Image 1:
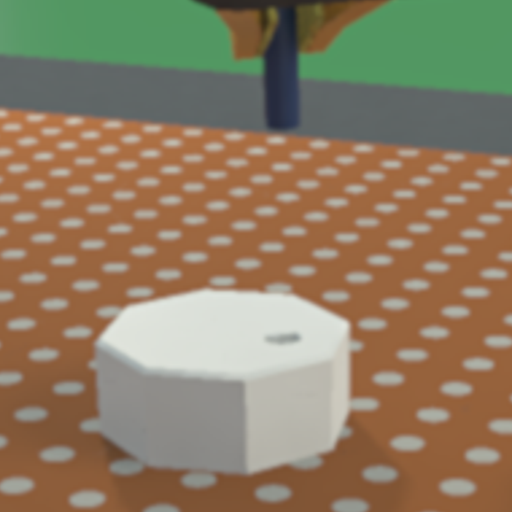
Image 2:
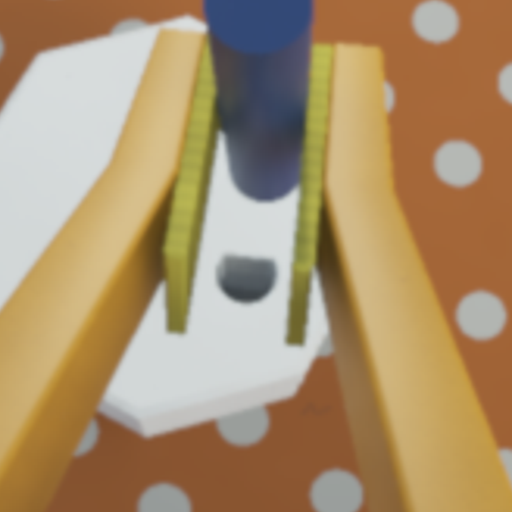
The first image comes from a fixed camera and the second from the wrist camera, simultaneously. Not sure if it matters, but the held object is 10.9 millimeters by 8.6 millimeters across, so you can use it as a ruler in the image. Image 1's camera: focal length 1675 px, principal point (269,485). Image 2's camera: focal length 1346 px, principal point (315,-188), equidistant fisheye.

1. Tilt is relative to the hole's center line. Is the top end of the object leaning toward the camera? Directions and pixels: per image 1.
Yes
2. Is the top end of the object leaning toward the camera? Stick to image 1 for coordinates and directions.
Yes
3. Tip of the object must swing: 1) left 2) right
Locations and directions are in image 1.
1
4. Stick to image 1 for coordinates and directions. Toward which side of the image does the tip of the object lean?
Right
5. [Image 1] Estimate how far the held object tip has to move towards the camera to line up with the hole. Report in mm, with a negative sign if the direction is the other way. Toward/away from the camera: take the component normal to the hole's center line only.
0
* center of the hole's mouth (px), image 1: (282,337)
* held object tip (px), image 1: (283,124)
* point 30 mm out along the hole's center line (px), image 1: (281,247)
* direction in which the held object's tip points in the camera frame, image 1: [0.04, 0.86, 0.50]
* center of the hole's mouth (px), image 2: (246,273)
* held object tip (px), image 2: (265,166)
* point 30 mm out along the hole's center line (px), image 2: (250,234)
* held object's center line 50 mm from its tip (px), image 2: (260,59)
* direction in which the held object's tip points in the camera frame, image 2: [-0.02, 0.48, 0.88]
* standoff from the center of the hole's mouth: 69 mm
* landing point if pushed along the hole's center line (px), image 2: (251,274)
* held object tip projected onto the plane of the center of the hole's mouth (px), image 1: (285,337)
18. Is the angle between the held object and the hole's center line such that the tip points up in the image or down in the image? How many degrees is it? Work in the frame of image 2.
up, 4 degrees
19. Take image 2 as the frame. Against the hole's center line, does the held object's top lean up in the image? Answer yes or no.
no
